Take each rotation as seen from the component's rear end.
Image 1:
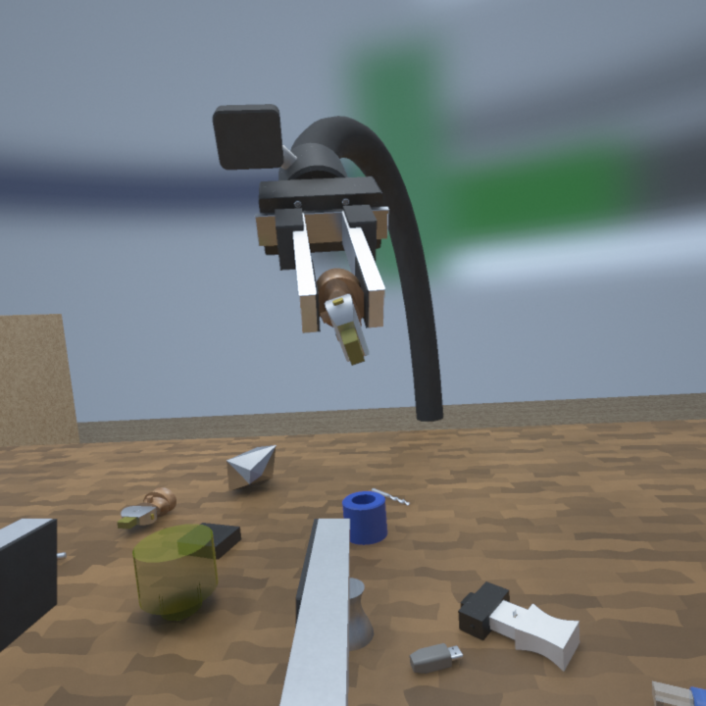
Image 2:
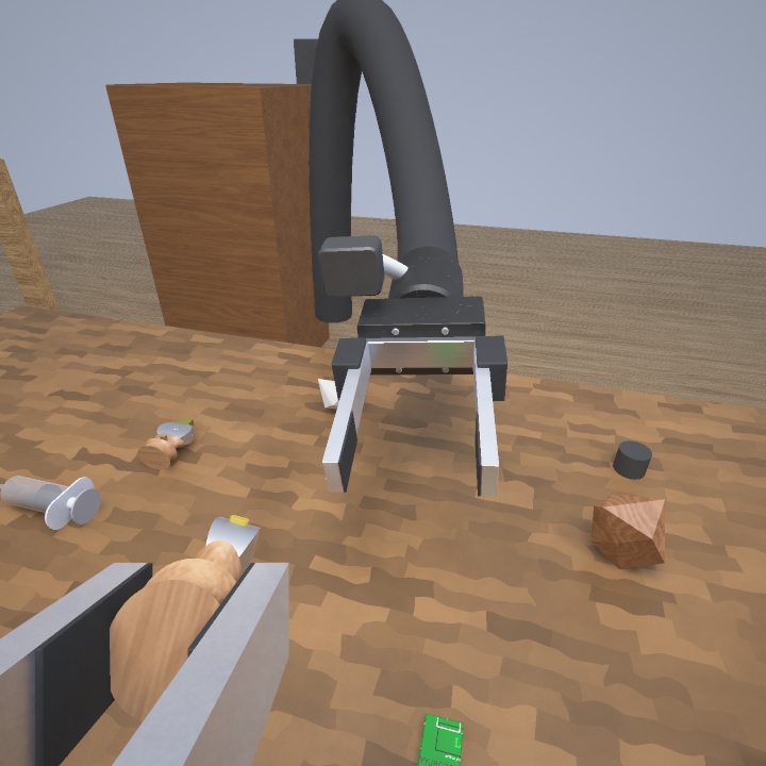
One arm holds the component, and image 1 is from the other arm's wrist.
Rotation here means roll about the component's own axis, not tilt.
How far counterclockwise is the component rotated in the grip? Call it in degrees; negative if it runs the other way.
-15.9
